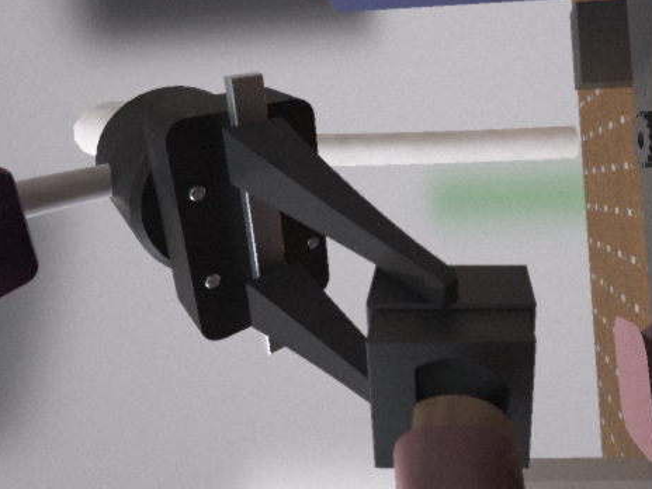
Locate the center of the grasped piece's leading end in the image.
(453,440)
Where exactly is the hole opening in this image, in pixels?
(451,409)
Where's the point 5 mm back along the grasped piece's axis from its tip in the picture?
(453,465)
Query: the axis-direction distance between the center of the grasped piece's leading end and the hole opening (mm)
7
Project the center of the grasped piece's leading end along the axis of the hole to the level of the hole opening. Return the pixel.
(452,409)
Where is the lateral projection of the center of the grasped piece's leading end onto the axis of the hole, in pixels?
(451,439)
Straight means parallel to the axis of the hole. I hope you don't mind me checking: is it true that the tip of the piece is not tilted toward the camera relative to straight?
No
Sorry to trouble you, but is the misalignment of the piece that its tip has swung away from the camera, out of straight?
No
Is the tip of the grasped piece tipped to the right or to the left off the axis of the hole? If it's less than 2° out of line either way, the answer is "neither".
neither
